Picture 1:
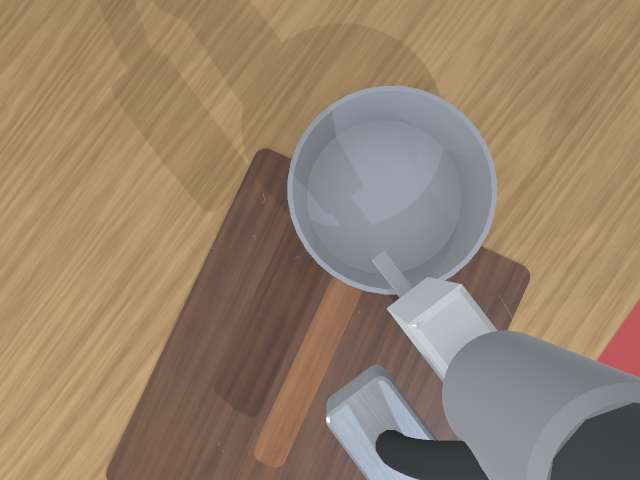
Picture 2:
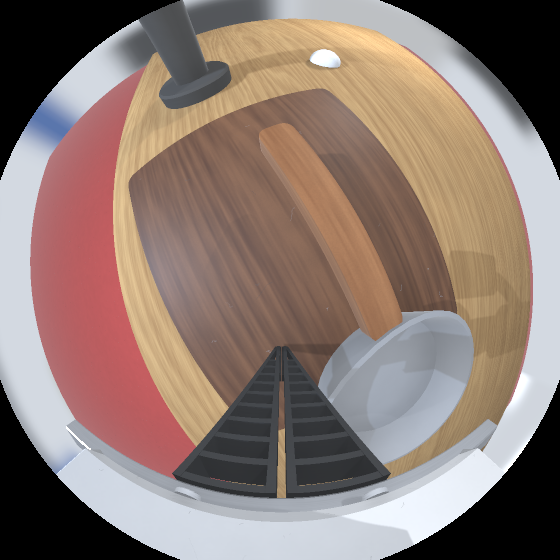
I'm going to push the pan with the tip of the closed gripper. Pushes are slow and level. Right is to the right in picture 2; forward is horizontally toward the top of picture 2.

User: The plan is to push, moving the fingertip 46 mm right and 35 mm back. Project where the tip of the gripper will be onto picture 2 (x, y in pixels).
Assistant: (341, 387)

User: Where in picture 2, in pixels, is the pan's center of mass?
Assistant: (391, 382)

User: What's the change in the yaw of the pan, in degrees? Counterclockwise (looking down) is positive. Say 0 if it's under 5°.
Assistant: 14

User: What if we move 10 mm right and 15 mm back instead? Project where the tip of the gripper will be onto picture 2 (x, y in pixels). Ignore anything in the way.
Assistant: (295, 368)

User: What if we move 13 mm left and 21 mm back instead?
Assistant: (262, 375)
